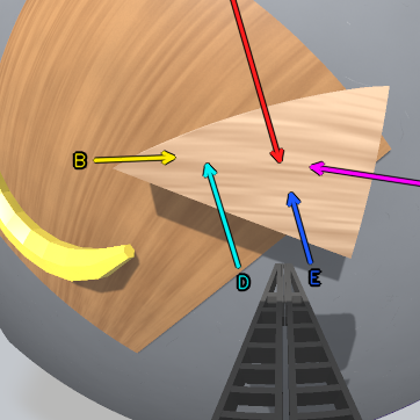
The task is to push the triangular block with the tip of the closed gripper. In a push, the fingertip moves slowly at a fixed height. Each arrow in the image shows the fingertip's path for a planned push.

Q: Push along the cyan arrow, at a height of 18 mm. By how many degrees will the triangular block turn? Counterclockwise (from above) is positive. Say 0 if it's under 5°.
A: -22
